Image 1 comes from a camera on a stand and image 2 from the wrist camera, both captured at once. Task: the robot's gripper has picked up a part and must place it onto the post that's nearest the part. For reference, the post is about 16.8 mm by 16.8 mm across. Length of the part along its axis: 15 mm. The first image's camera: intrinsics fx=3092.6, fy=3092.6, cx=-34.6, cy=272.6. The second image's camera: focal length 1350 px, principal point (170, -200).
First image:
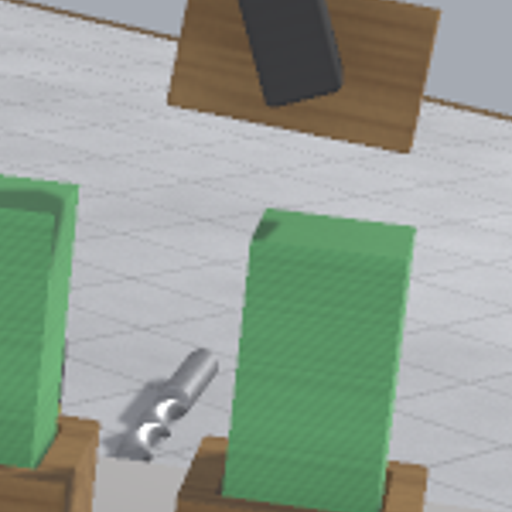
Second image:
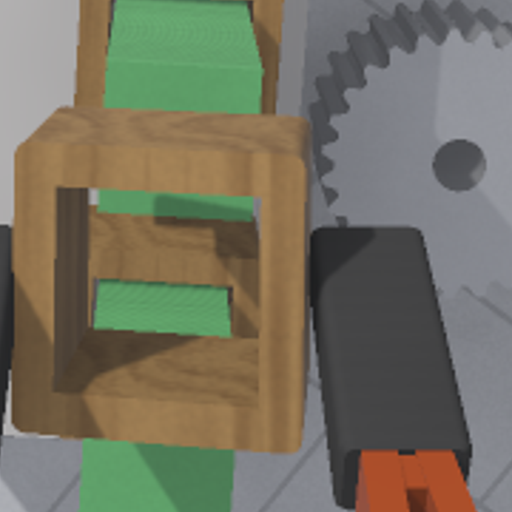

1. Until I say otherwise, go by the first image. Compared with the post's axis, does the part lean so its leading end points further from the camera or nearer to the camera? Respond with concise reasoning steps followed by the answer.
If it were straight, the part would be seen about 79° from end-on
It's seen about 88° from end-on
Its rear end leans 88 - 79 = 9° further from the camera, so its leading end points nearer to the camera
So: Nearer

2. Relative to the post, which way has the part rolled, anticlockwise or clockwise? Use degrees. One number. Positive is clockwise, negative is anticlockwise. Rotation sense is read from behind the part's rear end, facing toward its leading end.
-3

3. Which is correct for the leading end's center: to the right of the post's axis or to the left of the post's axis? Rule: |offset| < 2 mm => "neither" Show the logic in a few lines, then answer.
Leading end at (288, 125), post at (335, 233)
Gap along the axis ≈ 11.3 mm
Pushed straight on, it lands at (277, 226)
Its miss has a component of 57.9 px to the left
Scale that way ≈ 9.21 px/mm
Offset = 57.9 / 9.21 = 6.3 mm
So: Left

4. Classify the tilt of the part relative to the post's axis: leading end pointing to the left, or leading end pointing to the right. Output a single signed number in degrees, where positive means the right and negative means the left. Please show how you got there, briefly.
Leading end at (288, 125)
10 mm back along its center line: (308, 34)
If it were straight, that would be at (299, 34)
The difference has a component of 8.7 px to the right
At about 9.31 px/mm, that's 8.7 / 9.31 = 0.9 mm
Its rear end leans asin(0.9 / 10) = 5° that way, so its leading end points to the left
So: -5

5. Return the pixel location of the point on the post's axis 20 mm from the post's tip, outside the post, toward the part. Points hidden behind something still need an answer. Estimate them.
(356, 52)

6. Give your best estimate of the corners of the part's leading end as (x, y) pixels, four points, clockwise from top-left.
(164, 105), (176, 97), (404, 144), (410, 155)

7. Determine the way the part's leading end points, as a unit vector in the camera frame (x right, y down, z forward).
[-0.20, 0.97, 0.11]

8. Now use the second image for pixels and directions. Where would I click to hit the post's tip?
(179, 141)

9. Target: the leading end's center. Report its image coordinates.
(179, 241)

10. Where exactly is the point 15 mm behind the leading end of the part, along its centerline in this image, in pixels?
(156, 294)

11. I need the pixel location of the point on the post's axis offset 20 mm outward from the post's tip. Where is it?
(181, 214)

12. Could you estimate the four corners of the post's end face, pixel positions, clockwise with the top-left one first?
(106, 60), (262, 70), (251, 221), (97, 211)

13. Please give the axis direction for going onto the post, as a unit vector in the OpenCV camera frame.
[0.00, -0.09, 1.00]

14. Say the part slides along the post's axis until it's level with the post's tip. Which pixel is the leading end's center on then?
(178, 198)

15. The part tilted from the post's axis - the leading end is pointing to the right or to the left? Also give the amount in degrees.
Right, 8 deg

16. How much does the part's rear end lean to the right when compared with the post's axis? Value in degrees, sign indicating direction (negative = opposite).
-8
